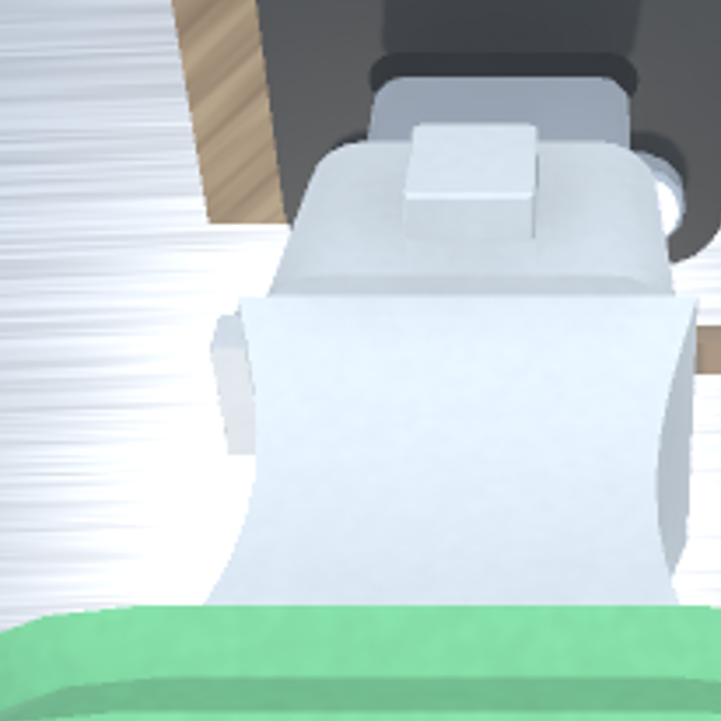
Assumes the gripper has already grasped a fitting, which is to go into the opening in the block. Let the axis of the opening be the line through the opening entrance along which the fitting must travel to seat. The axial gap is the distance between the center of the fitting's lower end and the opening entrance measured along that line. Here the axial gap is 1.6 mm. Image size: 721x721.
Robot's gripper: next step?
It's lined up and straight, so push it straight in.
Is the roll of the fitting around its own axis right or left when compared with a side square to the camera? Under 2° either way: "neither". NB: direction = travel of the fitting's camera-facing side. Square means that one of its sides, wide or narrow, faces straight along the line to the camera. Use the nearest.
Left
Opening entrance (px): x=503, y=80
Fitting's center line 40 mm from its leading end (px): x=456, y=650
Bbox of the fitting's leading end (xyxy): [383, 77, 619, 113]
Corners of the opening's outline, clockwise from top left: x=368, y=52, x=636, y=52, x=636, y=107, x=373, y=107
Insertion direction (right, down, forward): [0.00, -0.60, 0.80]
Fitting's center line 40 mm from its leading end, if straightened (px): x=456, y=650
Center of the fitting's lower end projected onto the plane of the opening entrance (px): x=503, y=80
